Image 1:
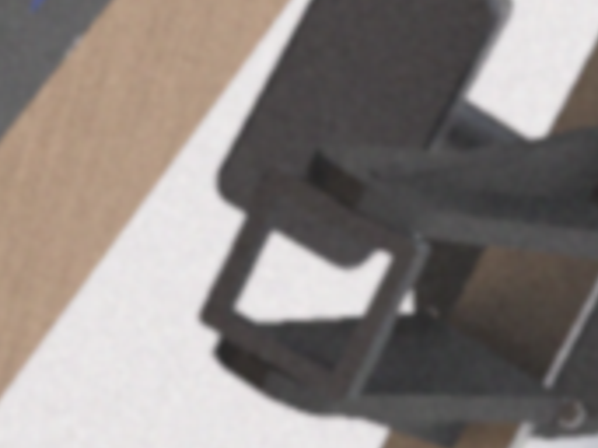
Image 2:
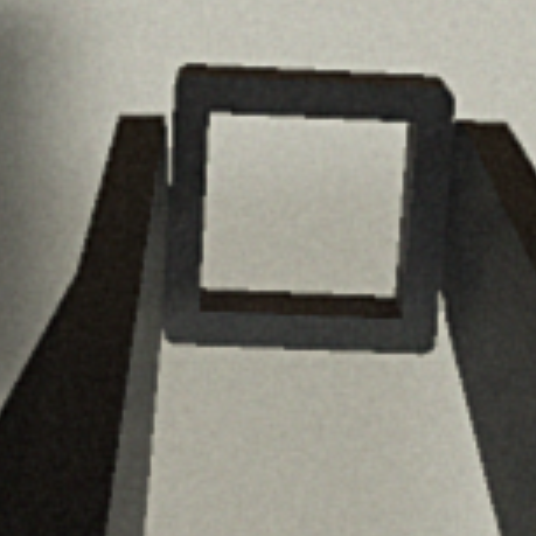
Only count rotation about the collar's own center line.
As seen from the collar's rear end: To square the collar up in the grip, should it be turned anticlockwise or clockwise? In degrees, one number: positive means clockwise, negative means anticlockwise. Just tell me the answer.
-1.7

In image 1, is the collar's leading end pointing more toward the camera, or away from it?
Toward

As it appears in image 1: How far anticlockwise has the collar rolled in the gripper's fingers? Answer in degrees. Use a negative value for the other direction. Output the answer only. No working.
1.7
